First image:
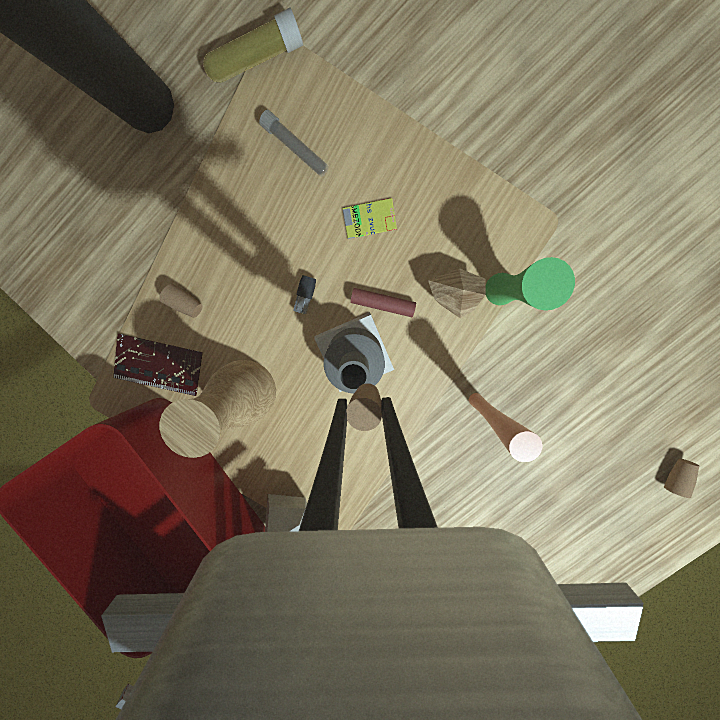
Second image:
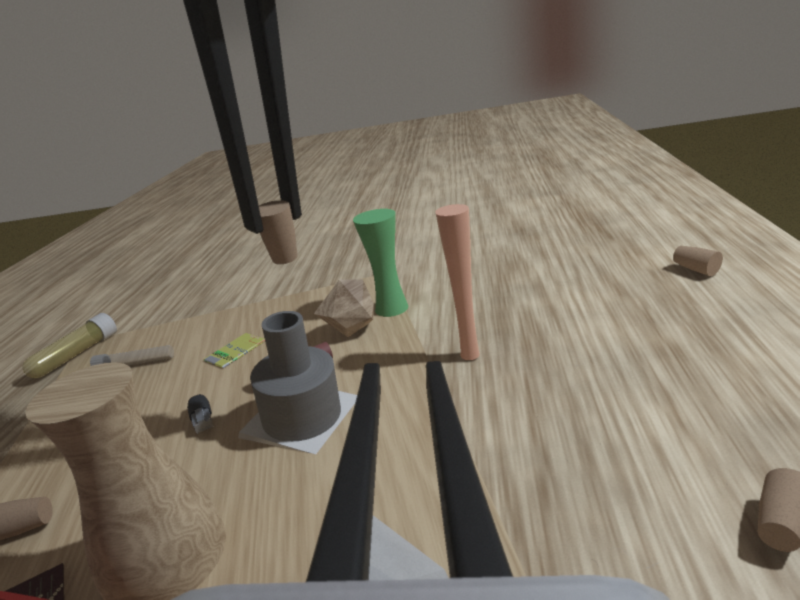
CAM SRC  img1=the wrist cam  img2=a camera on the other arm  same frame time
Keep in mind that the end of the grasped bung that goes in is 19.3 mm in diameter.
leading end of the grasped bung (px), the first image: [367, 394]
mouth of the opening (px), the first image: [353, 376]
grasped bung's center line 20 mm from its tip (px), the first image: [365, 406]
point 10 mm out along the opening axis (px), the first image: [353, 380]
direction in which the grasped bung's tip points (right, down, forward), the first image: [0.09, -0.27, 0.96]
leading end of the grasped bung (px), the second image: [284, 258]
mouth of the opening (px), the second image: [282, 321]
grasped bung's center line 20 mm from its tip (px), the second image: [276, 227]
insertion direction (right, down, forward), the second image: [0.08, 0.87, 0.48]
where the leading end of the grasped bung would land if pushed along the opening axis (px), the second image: [295, 314]
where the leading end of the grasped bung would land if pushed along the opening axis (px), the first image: [366, 376]

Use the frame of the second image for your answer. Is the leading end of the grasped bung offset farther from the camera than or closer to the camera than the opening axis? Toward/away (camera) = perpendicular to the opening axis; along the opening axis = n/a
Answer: farther

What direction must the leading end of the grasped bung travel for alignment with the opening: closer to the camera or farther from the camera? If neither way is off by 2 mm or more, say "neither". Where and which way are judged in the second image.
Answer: closer

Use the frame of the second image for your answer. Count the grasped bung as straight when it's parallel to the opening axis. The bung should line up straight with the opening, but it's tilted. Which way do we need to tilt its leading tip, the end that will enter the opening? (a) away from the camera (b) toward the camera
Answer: b

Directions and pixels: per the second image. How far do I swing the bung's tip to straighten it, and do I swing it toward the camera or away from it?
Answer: 3°, toward the camera

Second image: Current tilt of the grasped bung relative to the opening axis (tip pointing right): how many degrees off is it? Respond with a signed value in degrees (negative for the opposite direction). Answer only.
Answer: +4
